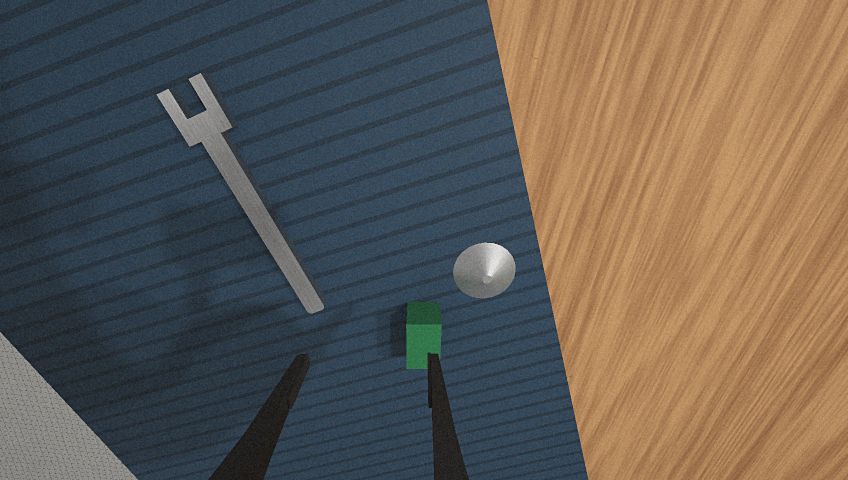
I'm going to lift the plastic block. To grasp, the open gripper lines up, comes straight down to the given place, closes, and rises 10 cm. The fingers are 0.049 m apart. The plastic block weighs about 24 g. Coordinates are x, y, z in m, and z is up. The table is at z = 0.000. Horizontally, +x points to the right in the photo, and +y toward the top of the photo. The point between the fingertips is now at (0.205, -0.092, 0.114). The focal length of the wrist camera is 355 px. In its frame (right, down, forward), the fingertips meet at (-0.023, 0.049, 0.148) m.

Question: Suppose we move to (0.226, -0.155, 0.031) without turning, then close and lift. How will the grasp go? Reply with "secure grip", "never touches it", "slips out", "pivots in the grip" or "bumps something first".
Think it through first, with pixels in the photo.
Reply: Open fingertips: (385, 348) and (455, 348)
Their height above the table: 0.031 m
Way in: clear.
Between the pads: nothing. They close 0.003 m short of it.
Answer: never touches it

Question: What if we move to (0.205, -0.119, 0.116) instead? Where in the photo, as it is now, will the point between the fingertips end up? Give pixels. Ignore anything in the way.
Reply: (371, 410)

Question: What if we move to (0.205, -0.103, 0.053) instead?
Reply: (383, 302)

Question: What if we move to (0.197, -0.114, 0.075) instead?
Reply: (366, 342)

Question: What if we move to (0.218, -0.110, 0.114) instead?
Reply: (402, 391)

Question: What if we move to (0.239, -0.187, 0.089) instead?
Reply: (442, 458)

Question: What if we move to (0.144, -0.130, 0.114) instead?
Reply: (240, 426)

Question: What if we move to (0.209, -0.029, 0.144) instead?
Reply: (353, 248)
